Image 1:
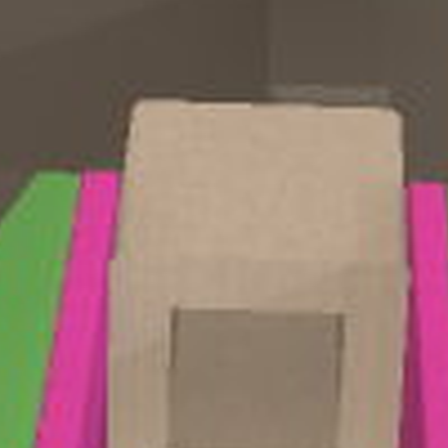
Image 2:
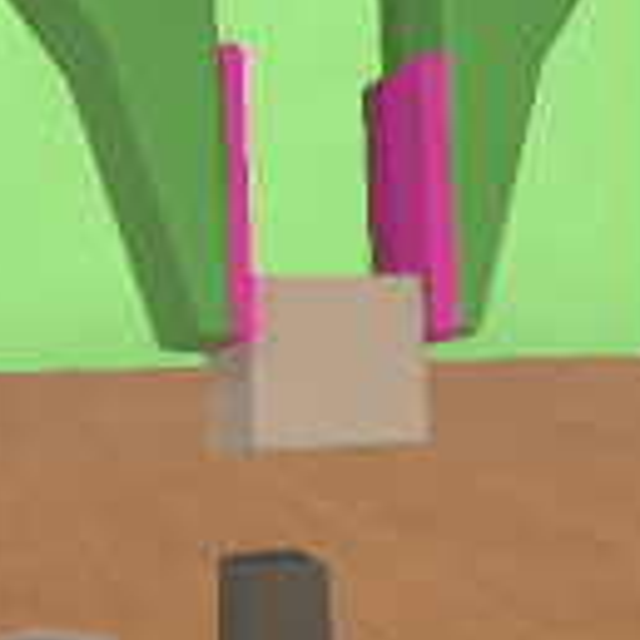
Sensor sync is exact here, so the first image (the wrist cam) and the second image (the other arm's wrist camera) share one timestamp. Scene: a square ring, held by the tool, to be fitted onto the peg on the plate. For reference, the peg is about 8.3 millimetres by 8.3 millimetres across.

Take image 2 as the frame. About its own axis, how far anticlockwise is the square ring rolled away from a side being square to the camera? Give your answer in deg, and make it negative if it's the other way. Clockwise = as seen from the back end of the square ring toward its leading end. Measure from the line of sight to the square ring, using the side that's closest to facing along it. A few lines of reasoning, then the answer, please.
Across its leading end, its midline runs from (229, 453) to (400, 446)
Square to the camera, that would run from (226, 453) to (405, 445)
So it's rolled about 18° anticlockwise
So: 18
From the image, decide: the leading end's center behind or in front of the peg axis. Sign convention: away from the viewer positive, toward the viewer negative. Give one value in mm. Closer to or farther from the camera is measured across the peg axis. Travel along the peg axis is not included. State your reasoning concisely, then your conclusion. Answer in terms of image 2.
Image 2: leading end at (316, 449), peg at (273, 557)
Image 1: leading end at (262, 215), peg at (327, 147)
Let g be the gap along the axis, d the offset away from image 2's camera, and s the offset to the right in image 2
s ≈ 4.2 mm
In image 2 it looks 9.8 mm out along the axis: 0.98 g + 0.17 d = 9.8
In image 1 it looks 3.9 mm out along the axis: 0.45 g + 0.83 d - 0.34 s = 3.9
Solving: g = 9.8 mm, d = 1.1 mm
So: 1.1
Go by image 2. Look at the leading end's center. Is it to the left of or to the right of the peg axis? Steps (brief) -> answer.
Leading end at (316, 449), peg at (273, 557)
Gap along the axis ≈ 9.8 mm
Pushed straight on, it lands at (318, 554)
Its miss has a component of 45.1 px to the right
Scale that way ≈ 10.83 px/mm
Offset = 45.1 / 10.83 = 4.2 mm
So: Right
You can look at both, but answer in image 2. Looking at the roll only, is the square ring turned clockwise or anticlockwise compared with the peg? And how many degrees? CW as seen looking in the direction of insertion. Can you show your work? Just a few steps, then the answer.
Across its leading end, its midline runs from (229, 453) to (400, 446)
Matched to the peg, that would run from (230, 453) to (399, 446)
So it's rolled about 1° clockwise
So: Clockwise, 1°
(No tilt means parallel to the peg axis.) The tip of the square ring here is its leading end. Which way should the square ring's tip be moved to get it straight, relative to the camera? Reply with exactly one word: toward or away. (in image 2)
away
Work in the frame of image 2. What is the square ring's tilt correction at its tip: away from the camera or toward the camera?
The tip needs 7° away from the camera.
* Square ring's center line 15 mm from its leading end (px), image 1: (255, 380)
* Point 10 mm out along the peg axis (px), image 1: (330, 222)
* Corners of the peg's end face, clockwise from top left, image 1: (276, 98), (380, 100), (376, 196), (273, 195)
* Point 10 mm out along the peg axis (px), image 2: (271, 449)
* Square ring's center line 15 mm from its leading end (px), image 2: (309, 287)
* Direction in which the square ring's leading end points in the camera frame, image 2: [0.05, 1.00, -0.02]
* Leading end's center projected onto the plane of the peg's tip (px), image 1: (263, 142)
